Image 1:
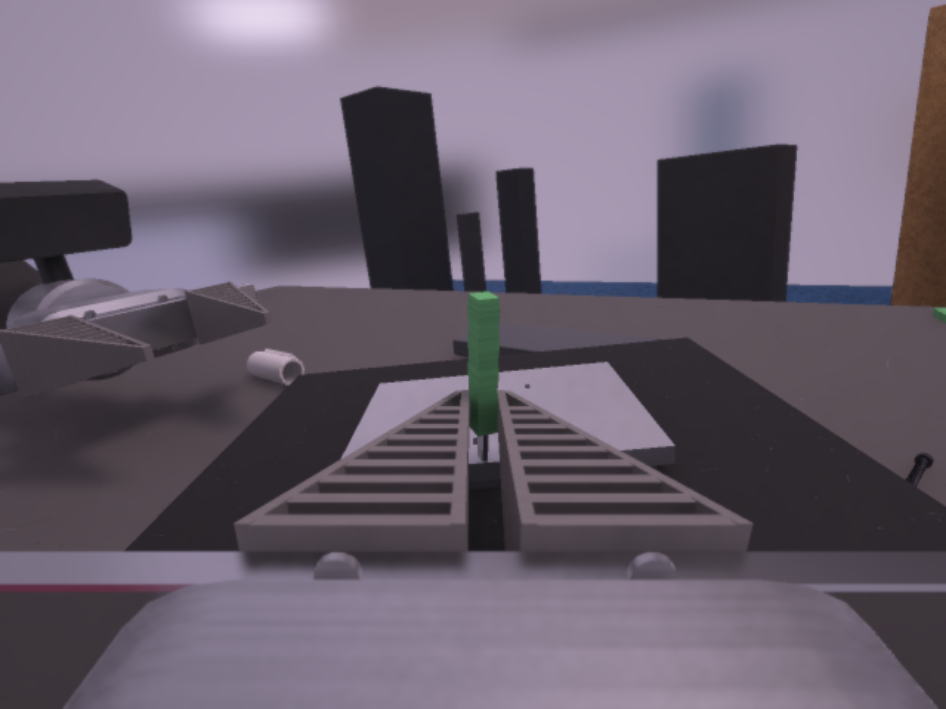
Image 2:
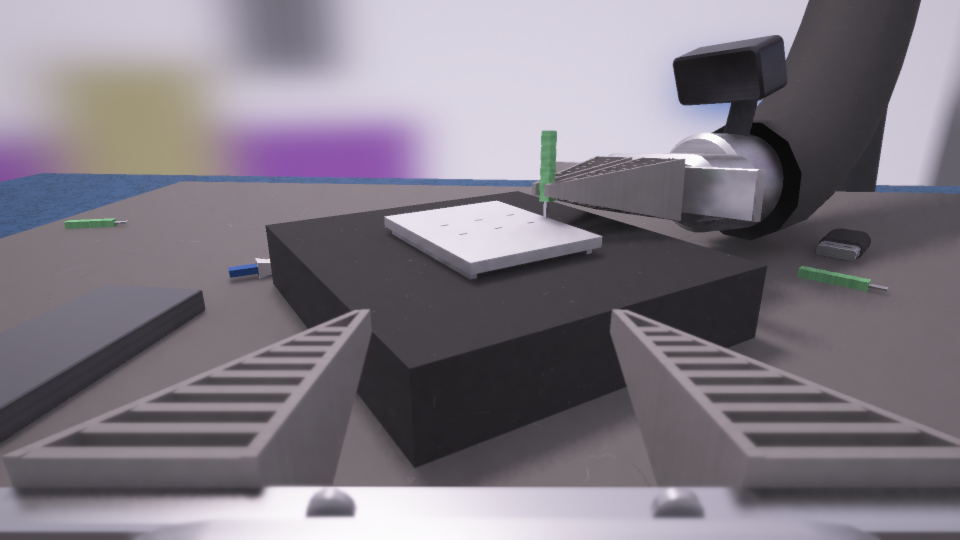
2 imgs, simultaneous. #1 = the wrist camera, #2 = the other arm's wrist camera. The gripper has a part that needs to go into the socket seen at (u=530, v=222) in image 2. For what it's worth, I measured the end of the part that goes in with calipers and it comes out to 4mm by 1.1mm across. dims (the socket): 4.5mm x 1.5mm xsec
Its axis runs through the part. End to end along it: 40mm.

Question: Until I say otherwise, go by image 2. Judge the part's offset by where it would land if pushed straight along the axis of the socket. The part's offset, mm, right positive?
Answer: 7.1 mm
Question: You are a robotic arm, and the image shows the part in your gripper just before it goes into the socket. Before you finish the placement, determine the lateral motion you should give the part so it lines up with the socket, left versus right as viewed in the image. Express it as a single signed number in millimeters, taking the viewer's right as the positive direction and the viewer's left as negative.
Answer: -7.1 mm
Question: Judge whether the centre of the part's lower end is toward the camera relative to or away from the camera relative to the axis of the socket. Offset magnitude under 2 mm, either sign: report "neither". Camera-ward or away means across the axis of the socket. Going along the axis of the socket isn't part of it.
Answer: Away
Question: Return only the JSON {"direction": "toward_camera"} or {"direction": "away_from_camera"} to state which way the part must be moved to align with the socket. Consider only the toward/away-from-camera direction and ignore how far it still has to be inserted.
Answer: {"direction": "toward_camera"}
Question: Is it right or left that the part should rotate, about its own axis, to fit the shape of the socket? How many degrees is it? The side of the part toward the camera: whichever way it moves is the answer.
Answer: Unclear from this view: somewhere between 29 deg left and 0 deg. I'd look again from closer, or from another side.
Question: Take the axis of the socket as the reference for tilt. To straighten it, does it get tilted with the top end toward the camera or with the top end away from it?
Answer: Top toward
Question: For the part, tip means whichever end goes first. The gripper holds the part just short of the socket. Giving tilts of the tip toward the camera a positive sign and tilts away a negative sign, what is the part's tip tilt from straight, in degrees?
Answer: +7°
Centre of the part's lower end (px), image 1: (482, 458)
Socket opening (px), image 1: (475, 441)
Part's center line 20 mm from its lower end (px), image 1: (483, 382)
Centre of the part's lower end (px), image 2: (546, 218)
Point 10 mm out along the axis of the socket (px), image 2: (531, 201)
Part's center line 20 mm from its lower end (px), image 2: (547, 175)
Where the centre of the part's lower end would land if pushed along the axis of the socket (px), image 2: (546, 218)
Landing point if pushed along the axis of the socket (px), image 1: (482, 459)
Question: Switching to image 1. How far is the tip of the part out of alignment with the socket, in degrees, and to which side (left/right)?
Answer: 6 degrees, left
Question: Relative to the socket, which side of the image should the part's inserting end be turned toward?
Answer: Right
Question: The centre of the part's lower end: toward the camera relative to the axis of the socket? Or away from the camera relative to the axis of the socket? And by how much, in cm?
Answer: 1.03 cm toward
